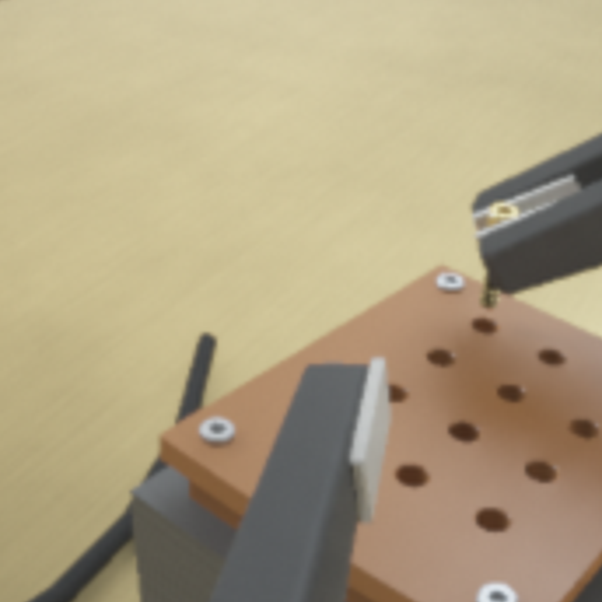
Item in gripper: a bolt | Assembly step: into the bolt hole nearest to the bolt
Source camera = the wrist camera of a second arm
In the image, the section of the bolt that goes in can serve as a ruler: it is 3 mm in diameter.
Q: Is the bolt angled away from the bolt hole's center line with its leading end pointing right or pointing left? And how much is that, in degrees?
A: 0°
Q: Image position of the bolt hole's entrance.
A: [485, 325]
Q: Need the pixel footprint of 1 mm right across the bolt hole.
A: 6.3
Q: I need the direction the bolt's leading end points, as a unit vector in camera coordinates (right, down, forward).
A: [-0.16, 0.87, 0.46]
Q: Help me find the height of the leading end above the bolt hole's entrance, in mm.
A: 3.3 mm
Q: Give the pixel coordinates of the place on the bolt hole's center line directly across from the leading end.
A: [488, 308]
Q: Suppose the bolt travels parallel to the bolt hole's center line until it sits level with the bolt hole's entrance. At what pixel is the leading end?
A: [485, 321]
